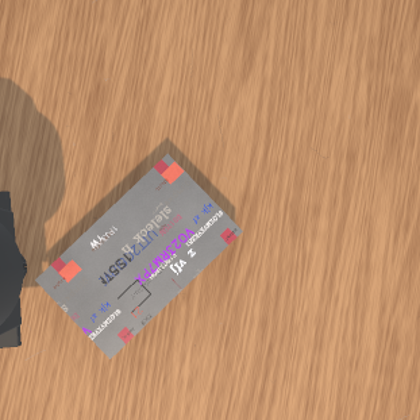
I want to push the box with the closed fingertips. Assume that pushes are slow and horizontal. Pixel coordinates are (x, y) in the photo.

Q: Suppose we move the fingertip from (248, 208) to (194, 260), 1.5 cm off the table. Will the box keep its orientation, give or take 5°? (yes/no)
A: no
